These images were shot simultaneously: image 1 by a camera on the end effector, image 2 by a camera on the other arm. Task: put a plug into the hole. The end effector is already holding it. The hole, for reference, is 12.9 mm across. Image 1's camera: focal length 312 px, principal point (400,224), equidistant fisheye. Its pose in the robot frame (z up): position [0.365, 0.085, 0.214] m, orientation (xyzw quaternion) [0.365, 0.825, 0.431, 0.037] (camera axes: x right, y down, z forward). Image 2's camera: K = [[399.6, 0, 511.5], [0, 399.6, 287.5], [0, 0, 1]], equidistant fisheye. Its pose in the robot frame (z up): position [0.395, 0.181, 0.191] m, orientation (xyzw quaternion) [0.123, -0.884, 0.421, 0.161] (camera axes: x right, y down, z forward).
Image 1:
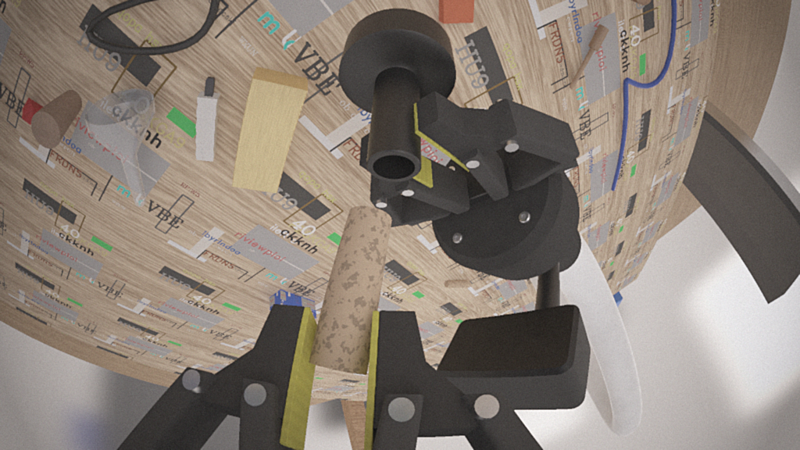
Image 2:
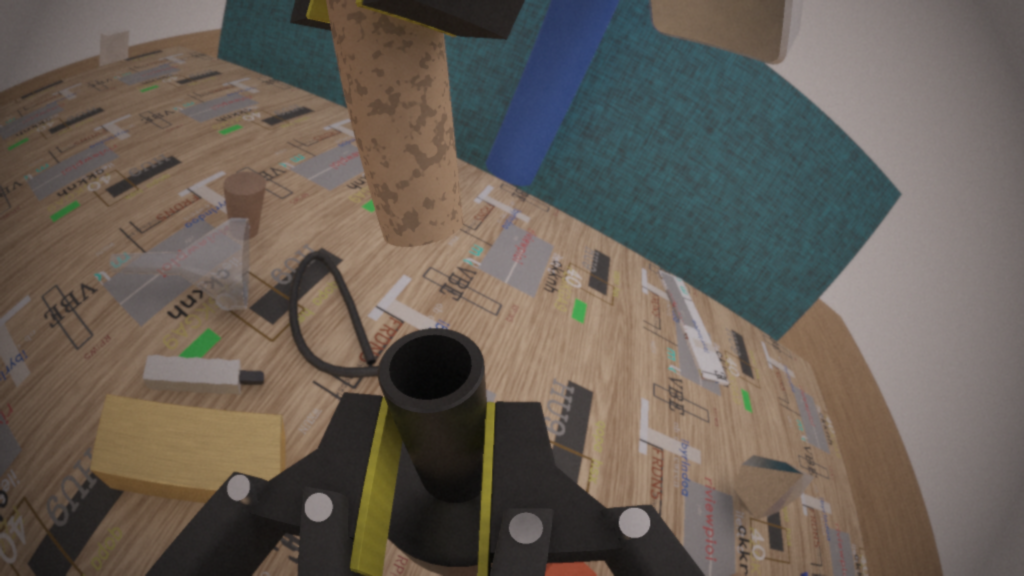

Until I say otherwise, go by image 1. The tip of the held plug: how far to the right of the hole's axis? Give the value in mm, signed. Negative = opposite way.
-5.9

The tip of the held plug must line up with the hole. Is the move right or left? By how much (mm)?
5.9 mm right

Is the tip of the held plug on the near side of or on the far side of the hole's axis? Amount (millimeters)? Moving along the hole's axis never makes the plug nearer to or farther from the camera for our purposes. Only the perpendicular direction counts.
5.5 mm to the near side

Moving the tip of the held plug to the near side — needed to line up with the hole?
No

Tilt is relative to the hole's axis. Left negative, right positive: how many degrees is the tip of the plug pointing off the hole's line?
9°
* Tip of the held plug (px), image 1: (370,216)
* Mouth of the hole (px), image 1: (393,167)
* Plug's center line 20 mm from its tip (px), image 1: (353,291)
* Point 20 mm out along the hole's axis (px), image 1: (391,227)
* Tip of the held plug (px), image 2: (423,227)
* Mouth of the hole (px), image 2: (430,365)
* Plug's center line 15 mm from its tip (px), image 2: (402,119)
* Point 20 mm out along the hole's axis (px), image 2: (409,259)
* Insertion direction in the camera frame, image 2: [-0.01, 0.76, 0.65]
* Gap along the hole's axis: 19.6 mm
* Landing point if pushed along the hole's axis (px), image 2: (438,327)
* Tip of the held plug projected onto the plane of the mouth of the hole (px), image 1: (374,155)

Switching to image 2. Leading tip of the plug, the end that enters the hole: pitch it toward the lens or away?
Away
